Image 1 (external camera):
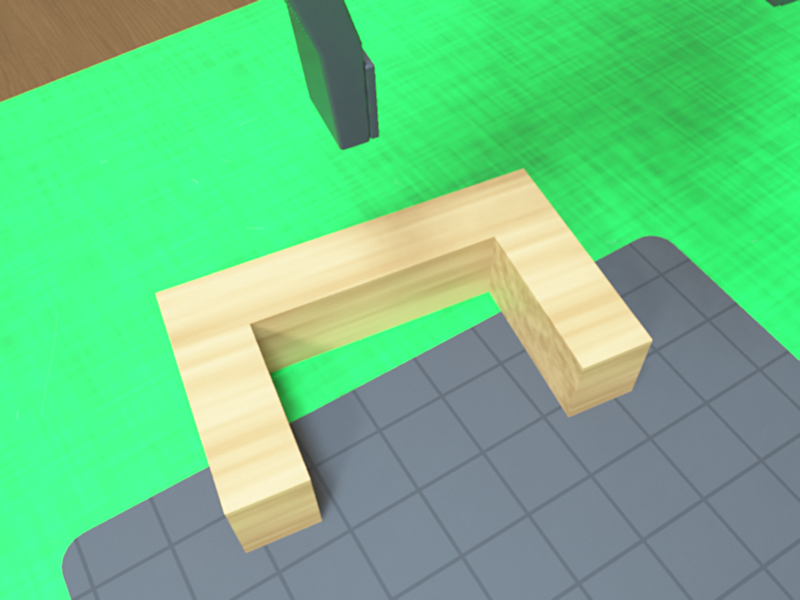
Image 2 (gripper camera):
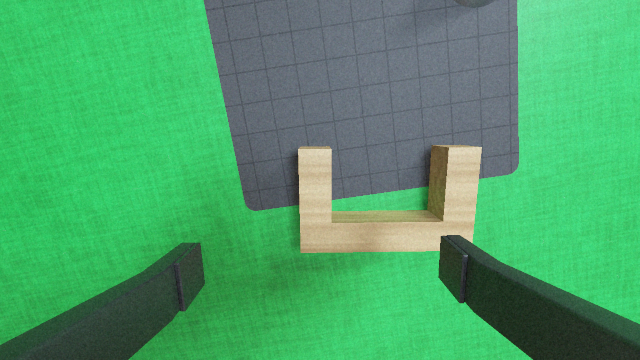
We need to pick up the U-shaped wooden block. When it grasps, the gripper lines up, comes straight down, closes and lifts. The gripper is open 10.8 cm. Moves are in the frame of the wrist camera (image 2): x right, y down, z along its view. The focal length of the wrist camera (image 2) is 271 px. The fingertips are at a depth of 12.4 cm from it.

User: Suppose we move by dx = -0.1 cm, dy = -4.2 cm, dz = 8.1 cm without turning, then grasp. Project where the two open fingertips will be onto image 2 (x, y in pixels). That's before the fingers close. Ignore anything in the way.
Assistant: [247, 174] and [390, 170]

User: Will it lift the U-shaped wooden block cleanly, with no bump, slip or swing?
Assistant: Yes

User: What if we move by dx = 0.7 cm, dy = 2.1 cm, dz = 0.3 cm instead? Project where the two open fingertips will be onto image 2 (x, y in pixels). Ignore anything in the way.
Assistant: [220, 306] and [450, 299]

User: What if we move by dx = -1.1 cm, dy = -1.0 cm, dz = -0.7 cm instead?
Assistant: [172, 245] and [421, 238]
